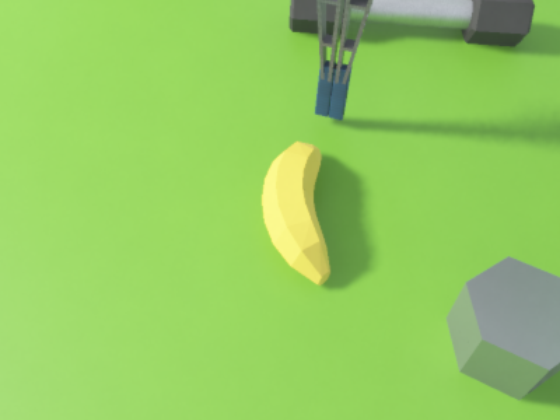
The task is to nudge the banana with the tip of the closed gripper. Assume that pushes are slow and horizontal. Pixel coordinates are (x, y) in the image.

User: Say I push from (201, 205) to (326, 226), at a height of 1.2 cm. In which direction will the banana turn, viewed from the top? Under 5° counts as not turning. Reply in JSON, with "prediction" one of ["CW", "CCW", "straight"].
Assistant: {"prediction": "CCW"}
